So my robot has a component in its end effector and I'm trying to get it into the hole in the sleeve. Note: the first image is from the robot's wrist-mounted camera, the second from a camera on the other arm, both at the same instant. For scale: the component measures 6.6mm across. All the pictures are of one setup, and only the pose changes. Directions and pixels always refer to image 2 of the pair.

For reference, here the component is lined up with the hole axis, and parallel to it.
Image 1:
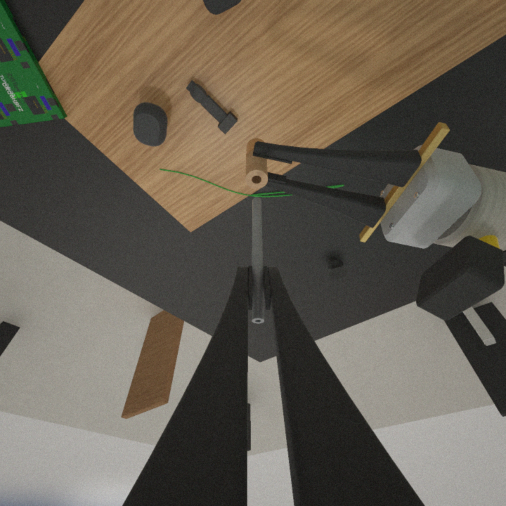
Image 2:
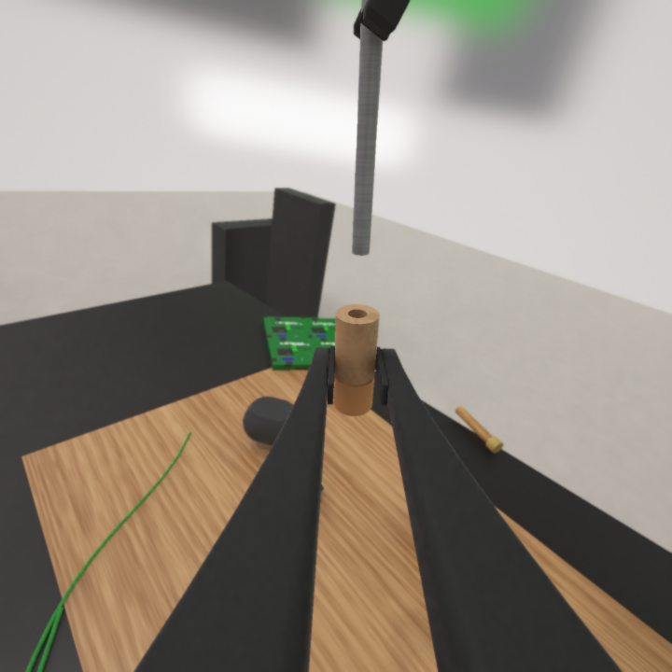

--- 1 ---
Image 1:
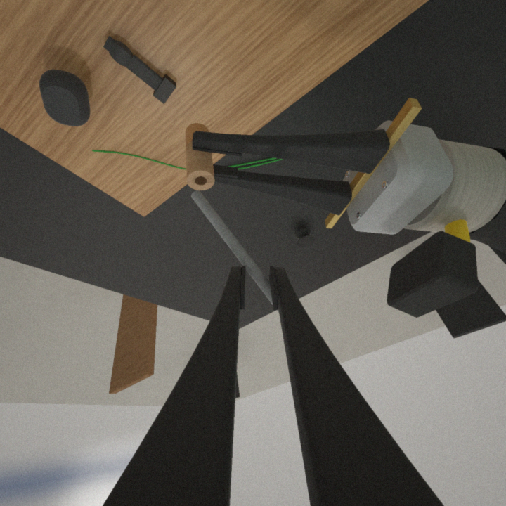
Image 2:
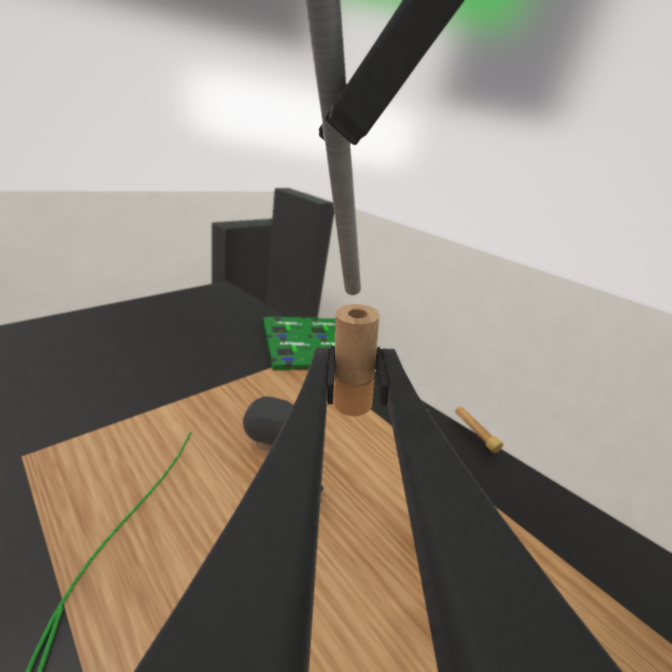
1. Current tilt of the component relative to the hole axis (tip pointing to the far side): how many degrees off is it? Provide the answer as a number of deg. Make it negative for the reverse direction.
+31

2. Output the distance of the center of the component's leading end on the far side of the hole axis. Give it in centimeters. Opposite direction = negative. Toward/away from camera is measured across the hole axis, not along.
+0.4

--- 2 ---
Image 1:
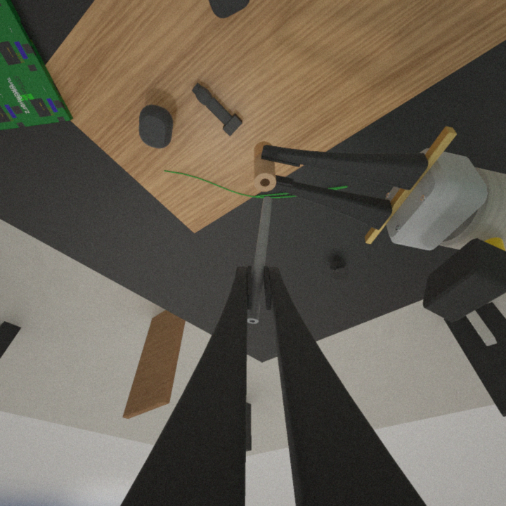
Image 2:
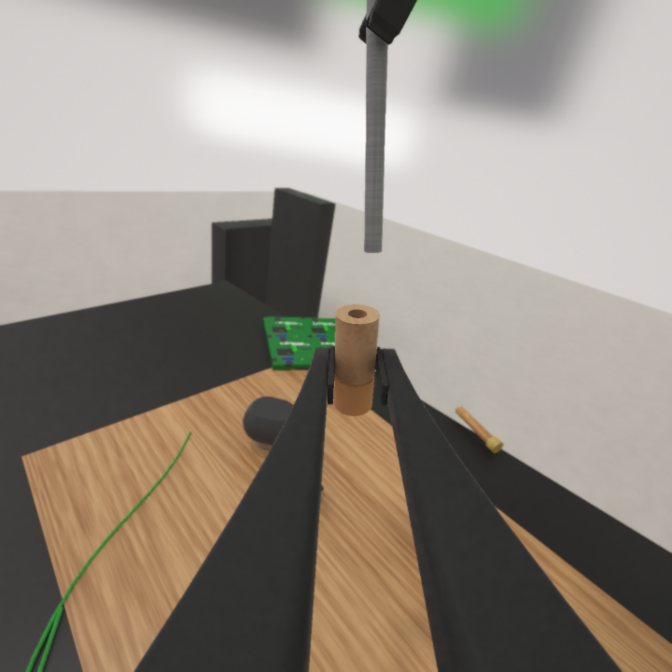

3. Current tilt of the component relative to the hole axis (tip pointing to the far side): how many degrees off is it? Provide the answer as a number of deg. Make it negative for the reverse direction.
-6

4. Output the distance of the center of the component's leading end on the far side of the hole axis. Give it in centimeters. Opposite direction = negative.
0.0

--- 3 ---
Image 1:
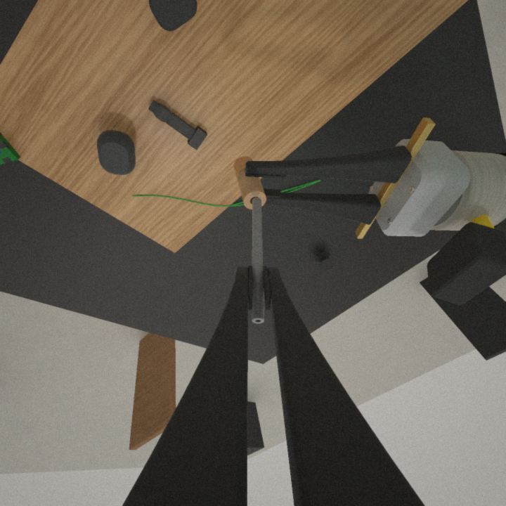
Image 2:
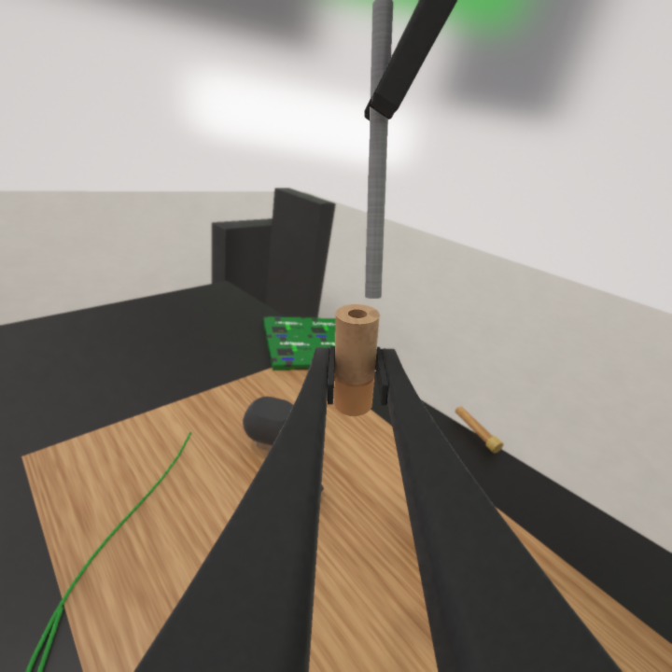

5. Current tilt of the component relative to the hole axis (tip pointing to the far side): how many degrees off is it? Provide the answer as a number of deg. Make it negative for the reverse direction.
-12

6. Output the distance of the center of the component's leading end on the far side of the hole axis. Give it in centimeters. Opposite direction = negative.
+0.1

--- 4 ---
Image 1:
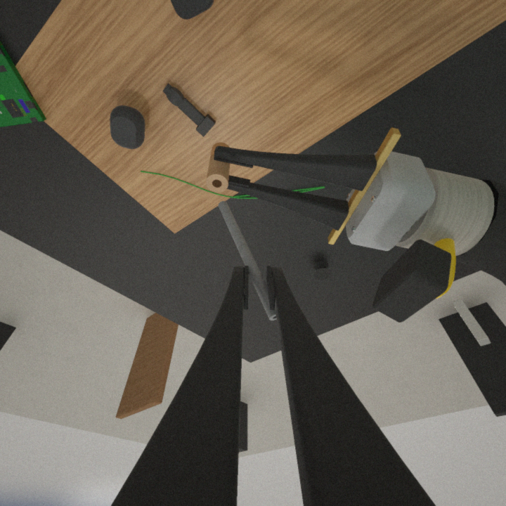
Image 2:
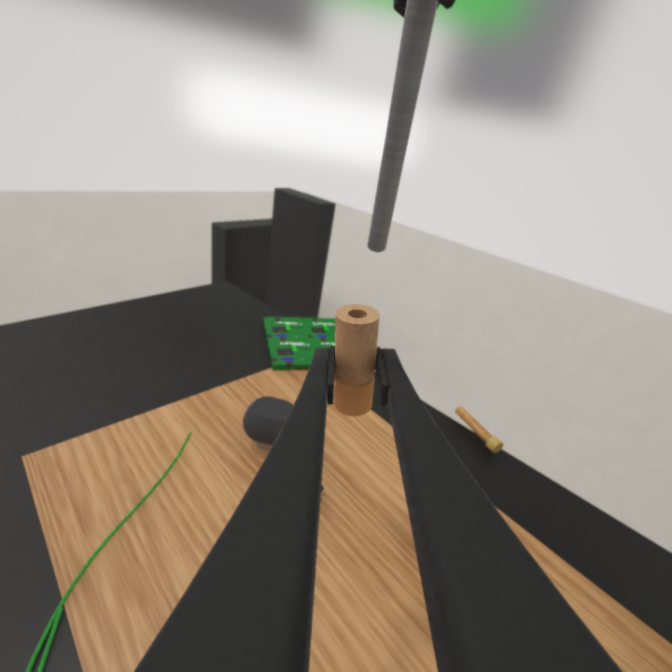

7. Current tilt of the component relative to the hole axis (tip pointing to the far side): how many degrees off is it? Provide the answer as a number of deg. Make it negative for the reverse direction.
+21

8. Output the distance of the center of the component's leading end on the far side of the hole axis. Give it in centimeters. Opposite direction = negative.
-0.6

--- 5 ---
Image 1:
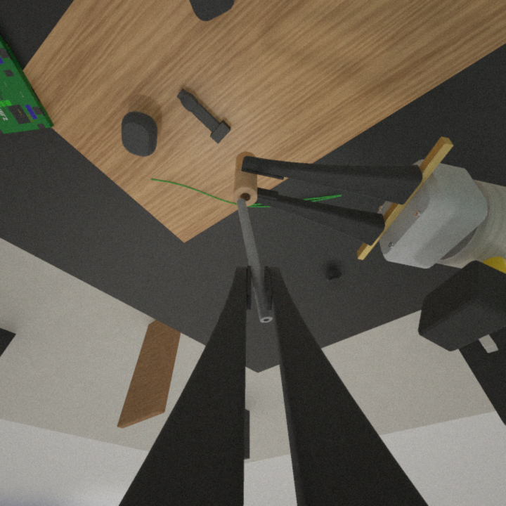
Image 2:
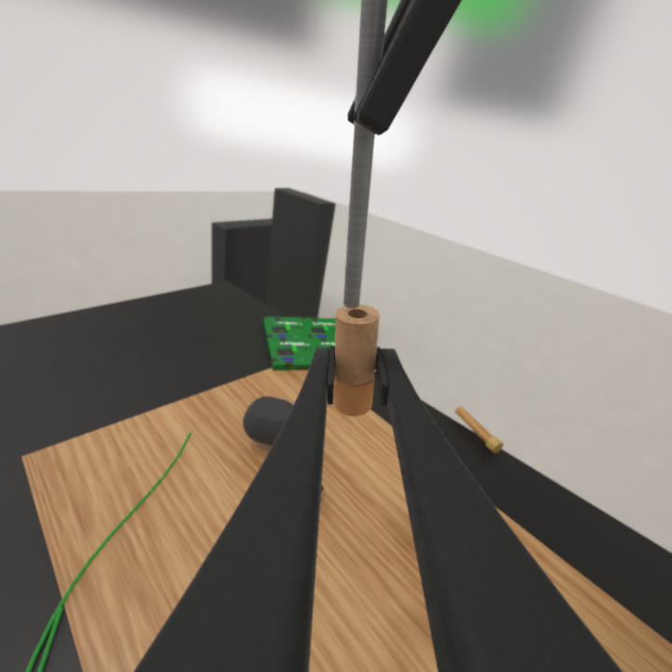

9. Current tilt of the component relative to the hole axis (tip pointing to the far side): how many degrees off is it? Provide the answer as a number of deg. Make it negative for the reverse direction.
+9

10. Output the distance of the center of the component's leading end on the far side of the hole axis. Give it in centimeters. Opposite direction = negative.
+0.3
